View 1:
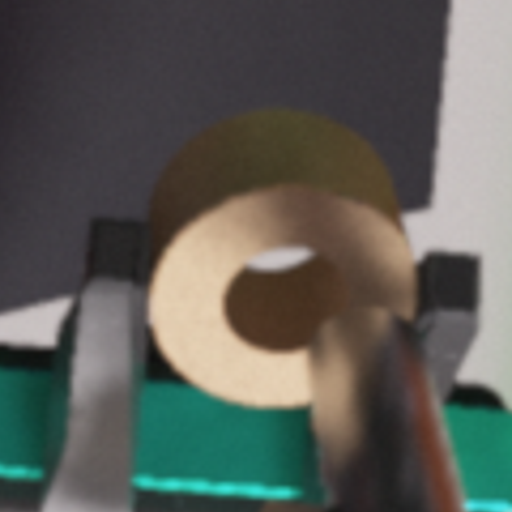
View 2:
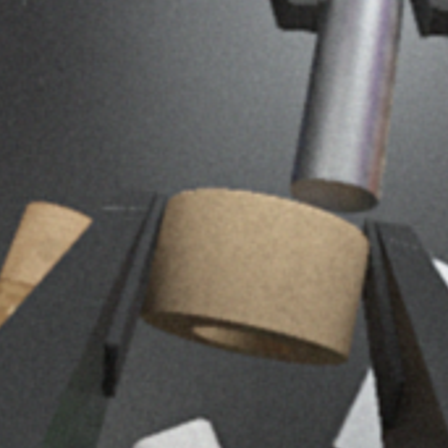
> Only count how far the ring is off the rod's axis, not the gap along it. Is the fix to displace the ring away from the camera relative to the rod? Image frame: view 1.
Yes

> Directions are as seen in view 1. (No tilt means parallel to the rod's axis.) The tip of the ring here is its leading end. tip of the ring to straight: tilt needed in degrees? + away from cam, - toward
-2.3°

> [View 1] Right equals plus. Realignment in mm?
6.7 mm

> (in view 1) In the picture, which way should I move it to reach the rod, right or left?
right
